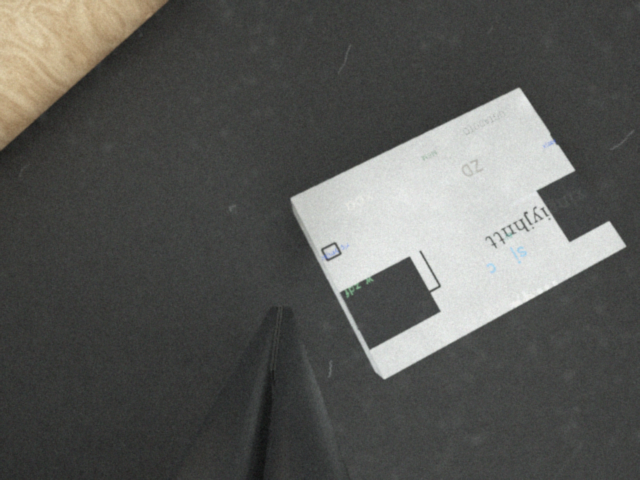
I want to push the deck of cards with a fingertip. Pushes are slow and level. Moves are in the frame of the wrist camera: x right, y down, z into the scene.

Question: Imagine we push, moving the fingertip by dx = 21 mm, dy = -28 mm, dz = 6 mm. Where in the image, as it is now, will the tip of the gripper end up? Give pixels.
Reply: (349, 226)

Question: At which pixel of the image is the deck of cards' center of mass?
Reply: (448, 228)

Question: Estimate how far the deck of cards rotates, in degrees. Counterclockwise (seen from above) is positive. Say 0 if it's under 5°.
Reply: -13
